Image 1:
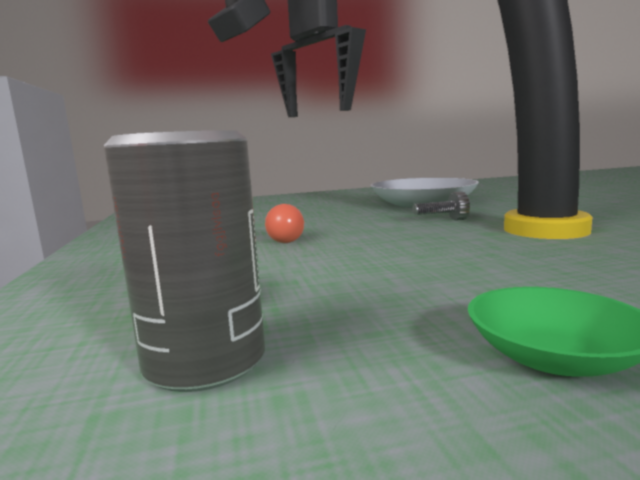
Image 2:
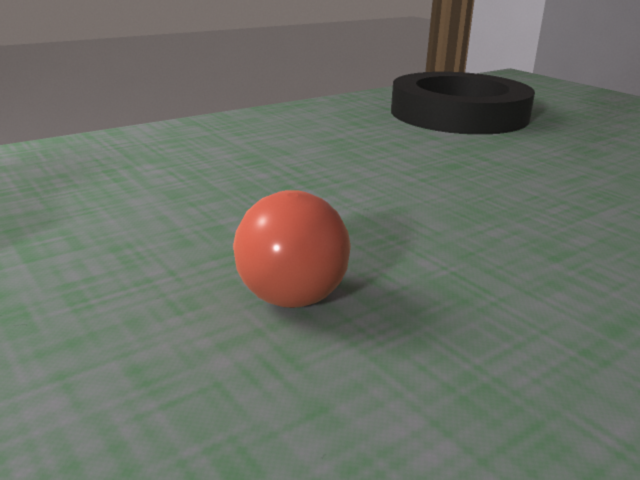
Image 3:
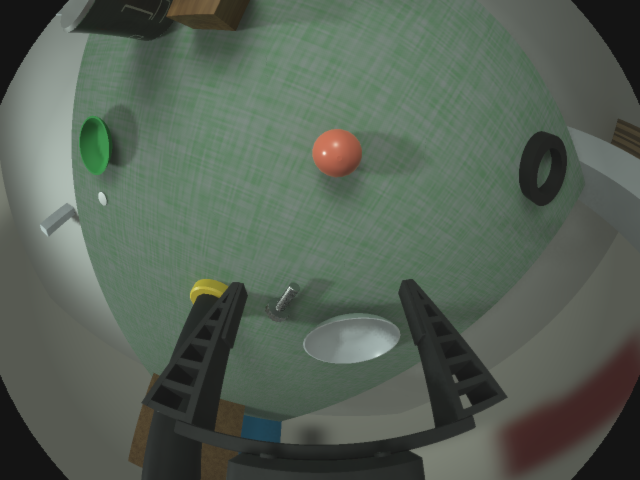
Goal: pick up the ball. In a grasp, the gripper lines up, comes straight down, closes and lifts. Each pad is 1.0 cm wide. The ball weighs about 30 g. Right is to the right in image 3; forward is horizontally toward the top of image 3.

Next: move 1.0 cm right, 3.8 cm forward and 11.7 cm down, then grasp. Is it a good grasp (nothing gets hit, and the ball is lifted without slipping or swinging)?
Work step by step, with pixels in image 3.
Open fingertips: (286, 163) and (378, 163)
Their height above the table: 2.7 cm
Way in: clear.
The fingers overlap it by 1.8 cm from their tips.
Width at the pads: 4.3 cm
Once gripped, the pads press on it about 15° from head-on.
Weight: about 30 g
Center of mass: (337, 153), 0.8 cm horizontally from the middle of where it's gripped
The pads can hold that.
Answer: Yes.

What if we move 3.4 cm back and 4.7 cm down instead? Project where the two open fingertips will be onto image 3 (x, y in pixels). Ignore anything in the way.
(269, 275) and (374, 273)

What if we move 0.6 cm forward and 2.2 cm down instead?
(252, 255) and (392, 253)
